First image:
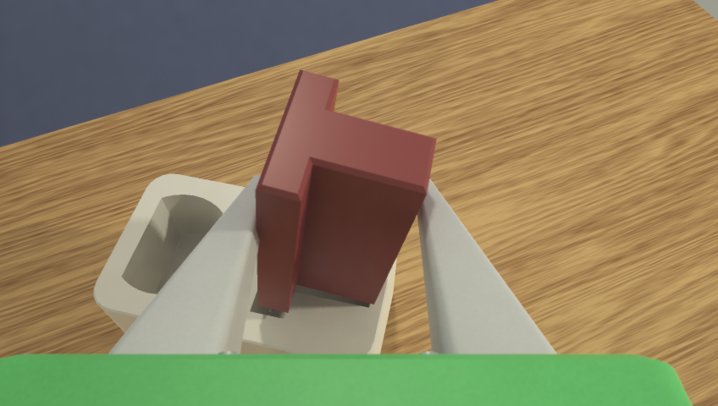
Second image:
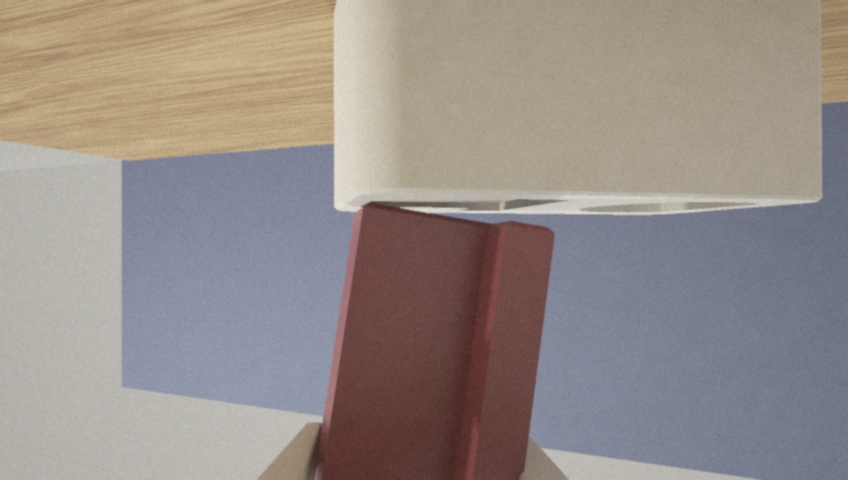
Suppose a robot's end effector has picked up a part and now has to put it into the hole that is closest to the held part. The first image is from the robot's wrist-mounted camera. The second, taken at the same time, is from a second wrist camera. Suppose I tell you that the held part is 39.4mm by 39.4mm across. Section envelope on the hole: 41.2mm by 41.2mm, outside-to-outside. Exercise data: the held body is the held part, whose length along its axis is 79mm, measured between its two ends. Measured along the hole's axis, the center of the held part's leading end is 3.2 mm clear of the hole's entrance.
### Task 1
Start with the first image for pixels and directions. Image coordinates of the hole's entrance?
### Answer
(320, 272)

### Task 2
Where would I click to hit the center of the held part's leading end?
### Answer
(326, 270)

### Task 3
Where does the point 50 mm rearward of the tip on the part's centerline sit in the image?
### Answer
(342, 202)

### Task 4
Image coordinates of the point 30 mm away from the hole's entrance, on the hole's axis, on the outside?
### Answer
(315, 231)

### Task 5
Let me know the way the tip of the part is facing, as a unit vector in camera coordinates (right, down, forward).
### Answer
[-0.14, 0.50, 0.85]

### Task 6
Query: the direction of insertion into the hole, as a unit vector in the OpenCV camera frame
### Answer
[0.01, 0.55, 0.83]

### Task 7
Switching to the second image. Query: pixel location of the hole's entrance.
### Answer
(451, 205)

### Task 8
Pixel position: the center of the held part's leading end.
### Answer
(441, 218)

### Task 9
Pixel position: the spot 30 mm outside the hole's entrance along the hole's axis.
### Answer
(451, 331)

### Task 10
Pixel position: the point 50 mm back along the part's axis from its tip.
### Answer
(411, 432)

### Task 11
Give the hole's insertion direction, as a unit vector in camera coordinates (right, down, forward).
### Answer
[0.00, -1.00, 0.01]

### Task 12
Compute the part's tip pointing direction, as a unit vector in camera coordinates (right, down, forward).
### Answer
[0.14, -0.99, 0.06]

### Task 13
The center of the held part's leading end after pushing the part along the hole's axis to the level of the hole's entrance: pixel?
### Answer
(441, 205)

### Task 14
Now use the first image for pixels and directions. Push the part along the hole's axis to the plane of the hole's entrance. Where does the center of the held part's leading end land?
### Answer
(326, 274)

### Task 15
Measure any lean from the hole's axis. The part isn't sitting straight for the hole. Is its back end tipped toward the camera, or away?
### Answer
Toward

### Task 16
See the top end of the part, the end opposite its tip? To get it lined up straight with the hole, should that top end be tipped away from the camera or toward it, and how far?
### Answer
Away from the camera, 4 degrees.

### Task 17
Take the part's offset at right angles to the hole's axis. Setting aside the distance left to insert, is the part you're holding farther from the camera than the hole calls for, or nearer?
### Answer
Nearer

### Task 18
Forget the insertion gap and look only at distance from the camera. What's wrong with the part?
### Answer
Too close to the camera.

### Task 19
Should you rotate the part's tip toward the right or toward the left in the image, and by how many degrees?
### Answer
Toward the right, 8°

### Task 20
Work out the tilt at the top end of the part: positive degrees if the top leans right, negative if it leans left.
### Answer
+8°

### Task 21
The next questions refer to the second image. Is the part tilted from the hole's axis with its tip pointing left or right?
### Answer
right

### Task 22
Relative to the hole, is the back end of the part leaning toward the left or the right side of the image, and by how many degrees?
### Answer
Toward the left side, 8 degrees

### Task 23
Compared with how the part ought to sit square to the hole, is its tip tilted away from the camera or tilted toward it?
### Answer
Away from the camera

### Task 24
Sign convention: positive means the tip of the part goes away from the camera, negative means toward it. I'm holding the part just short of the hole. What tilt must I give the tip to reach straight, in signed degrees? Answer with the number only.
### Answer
-4
